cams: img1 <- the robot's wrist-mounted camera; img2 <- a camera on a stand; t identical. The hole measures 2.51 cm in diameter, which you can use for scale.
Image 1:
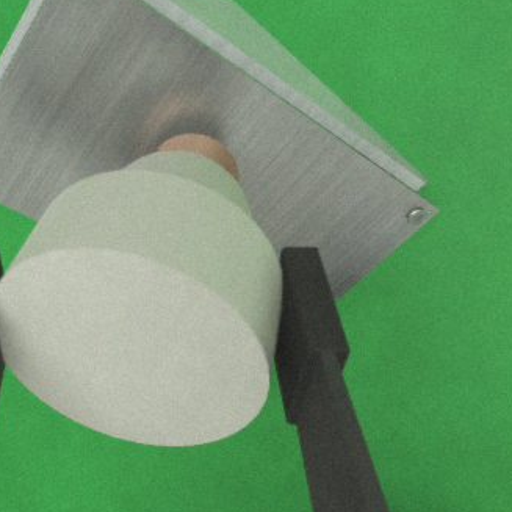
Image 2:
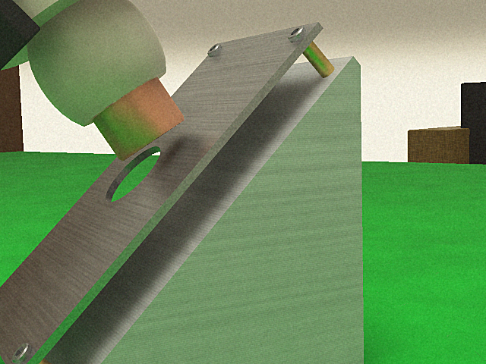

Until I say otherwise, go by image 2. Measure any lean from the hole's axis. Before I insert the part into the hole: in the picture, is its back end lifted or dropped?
Lifted
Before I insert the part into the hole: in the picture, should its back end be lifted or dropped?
Dropped
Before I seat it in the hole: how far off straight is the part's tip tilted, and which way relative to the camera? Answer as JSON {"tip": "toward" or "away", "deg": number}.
{"tip": "toward", "deg": 16}
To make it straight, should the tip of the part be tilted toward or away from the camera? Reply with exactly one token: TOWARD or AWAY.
AWAY
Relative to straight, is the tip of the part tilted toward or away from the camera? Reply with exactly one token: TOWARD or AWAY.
TOWARD
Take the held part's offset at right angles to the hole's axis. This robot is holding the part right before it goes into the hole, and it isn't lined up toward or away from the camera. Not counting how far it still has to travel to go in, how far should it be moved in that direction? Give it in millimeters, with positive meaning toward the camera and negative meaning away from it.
-11 mm
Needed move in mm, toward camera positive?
-11 mm
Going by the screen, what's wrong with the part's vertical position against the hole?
It's high
